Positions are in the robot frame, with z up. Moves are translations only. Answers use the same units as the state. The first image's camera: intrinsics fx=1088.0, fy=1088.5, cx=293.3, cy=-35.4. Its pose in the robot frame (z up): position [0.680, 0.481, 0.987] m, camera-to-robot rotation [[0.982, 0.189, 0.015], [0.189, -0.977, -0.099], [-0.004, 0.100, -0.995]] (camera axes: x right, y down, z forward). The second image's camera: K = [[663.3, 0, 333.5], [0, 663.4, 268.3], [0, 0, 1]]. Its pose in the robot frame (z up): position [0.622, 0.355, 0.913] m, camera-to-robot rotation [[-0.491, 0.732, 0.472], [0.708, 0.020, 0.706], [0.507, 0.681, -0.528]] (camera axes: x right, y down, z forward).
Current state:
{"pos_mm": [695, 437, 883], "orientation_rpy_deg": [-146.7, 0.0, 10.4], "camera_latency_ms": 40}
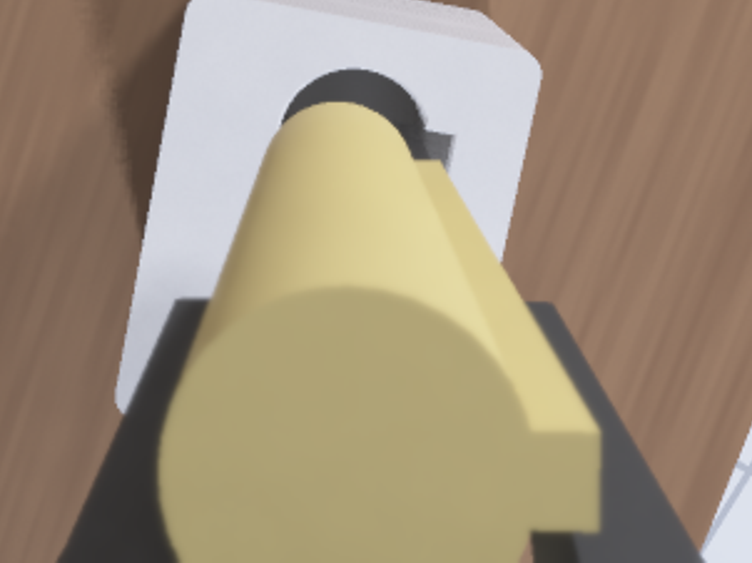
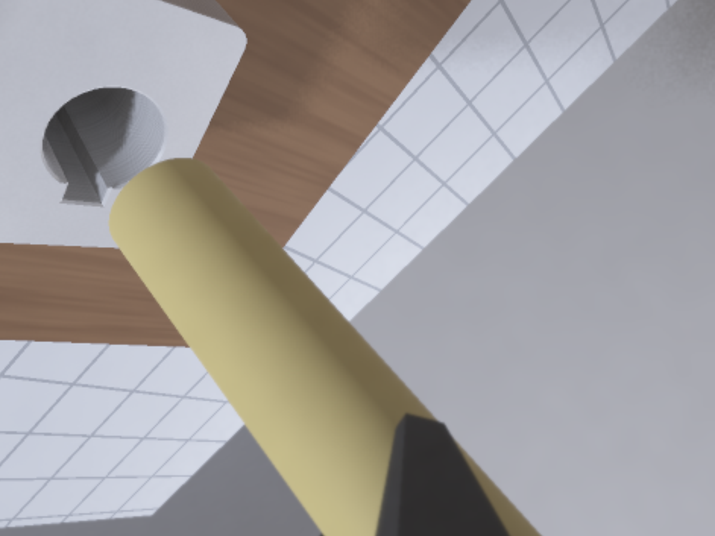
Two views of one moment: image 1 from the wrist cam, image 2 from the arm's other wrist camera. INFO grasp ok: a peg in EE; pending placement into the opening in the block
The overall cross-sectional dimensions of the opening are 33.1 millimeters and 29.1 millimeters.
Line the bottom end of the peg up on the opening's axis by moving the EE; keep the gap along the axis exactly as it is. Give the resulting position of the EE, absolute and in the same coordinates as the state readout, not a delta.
[699, 436, 883]
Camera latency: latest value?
40 ms
